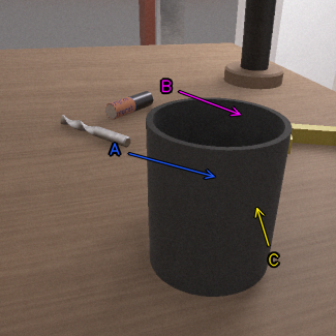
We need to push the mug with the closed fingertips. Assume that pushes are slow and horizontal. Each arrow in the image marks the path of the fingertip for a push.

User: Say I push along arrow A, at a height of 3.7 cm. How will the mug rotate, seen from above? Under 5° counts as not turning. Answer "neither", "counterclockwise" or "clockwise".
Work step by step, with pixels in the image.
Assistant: The push goes from (129, 153) to (213, 176).
In the image, it goes mostly right.
The center of mass is at (206, 198).
The push's line passes above the center of mass.
Pushing right, above the center of mass, turns it clockwise.
Answer: clockwise
